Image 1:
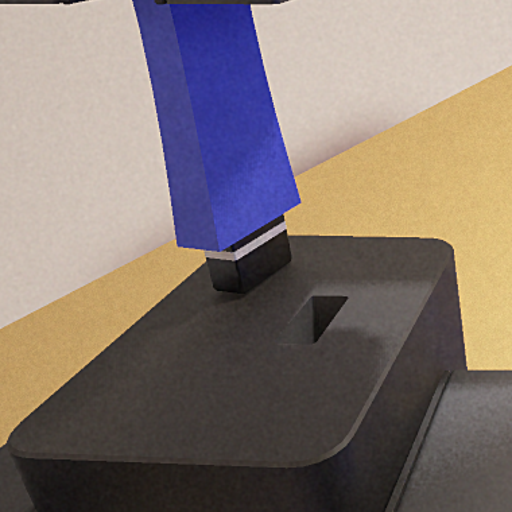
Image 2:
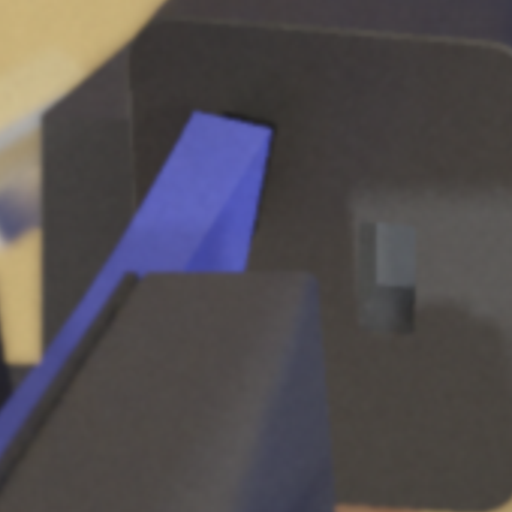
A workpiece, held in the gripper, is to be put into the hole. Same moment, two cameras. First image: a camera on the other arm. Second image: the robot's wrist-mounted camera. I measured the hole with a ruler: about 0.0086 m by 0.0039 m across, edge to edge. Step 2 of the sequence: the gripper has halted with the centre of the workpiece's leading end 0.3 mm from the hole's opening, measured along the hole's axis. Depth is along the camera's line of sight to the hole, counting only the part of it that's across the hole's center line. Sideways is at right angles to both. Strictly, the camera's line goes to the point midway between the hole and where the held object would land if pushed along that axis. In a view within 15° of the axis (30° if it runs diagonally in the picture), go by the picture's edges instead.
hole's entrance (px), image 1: (313, 318)
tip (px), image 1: (254, 274)
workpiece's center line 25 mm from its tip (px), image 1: (201, 31)
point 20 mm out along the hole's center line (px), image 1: (269, 116)
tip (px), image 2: (242, 169)
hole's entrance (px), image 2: (386, 278)
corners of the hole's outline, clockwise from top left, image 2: (358, 221), (416, 225), (414, 334), (357, 330)
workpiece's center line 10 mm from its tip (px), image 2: (196, 242)
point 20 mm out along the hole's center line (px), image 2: (314, 463)
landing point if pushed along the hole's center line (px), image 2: (243, 167)
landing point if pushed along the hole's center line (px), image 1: (255, 277)

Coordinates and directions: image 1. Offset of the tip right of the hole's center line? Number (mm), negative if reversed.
-4

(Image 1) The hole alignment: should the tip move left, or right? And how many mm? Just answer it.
right, 4 mm

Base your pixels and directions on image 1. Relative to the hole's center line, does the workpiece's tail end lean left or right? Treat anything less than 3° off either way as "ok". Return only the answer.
ok

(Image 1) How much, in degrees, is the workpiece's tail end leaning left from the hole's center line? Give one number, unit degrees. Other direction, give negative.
-1.3

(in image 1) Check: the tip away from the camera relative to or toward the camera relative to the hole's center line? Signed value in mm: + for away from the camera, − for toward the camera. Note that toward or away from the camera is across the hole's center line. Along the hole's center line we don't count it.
11

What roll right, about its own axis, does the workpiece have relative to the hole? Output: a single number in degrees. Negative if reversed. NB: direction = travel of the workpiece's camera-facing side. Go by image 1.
-10.1

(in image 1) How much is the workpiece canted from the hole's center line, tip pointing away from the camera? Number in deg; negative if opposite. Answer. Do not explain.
-1.3

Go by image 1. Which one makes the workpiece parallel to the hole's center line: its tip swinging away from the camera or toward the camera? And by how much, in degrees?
away, 1.3°

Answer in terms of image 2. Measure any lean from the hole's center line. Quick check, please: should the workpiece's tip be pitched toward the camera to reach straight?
Yes
